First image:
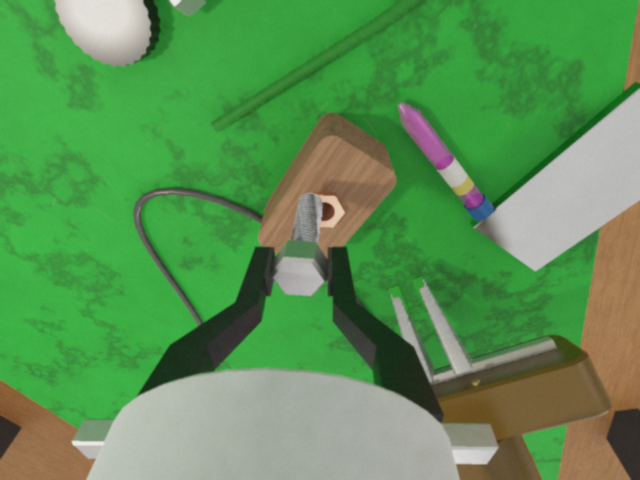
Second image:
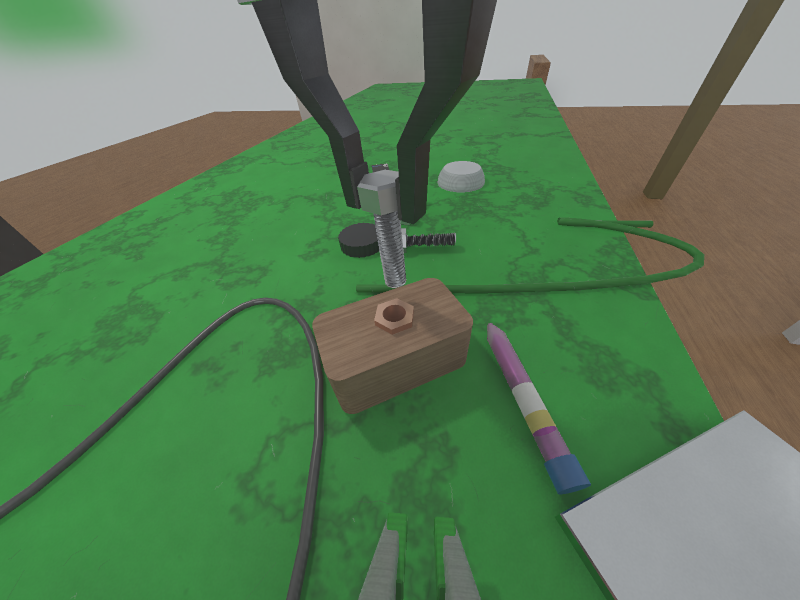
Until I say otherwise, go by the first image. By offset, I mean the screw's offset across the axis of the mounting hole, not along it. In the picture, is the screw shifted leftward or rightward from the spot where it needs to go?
It's shifted leftward.
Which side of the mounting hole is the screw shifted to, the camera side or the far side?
The camera side, 12 mm.
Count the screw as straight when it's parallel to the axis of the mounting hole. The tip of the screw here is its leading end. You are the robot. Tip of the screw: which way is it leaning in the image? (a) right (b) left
a
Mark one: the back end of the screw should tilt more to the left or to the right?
right
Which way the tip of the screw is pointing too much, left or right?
It points too much to the right.
